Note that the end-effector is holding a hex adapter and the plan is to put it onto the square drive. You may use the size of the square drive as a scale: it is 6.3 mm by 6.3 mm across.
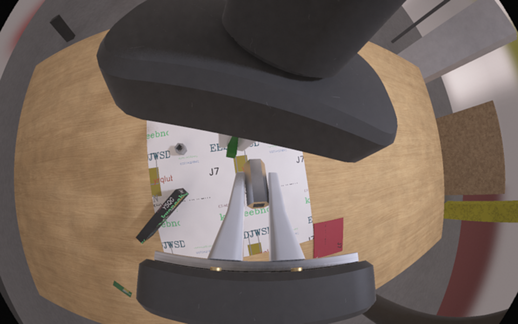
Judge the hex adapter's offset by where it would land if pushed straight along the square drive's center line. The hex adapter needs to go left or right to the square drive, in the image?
Left

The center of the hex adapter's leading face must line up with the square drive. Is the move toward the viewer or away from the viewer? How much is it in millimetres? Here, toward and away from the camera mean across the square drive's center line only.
Toward, 3.1 mm

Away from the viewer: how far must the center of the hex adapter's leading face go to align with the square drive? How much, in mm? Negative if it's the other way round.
-3.1

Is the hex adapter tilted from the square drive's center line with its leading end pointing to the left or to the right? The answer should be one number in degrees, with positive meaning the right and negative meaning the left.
-7

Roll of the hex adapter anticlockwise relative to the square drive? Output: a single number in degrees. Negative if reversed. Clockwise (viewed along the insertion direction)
13

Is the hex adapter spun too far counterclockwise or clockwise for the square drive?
Counterclockwise
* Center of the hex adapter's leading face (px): [254, 163]
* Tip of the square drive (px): [231, 155]
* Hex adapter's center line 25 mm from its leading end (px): [258, 198]
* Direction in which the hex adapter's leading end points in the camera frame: [-0.11, -0.84, 0.53]
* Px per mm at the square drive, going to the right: 1.5
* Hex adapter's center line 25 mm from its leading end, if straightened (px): [253, 199]
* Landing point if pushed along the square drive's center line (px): [254, 159]
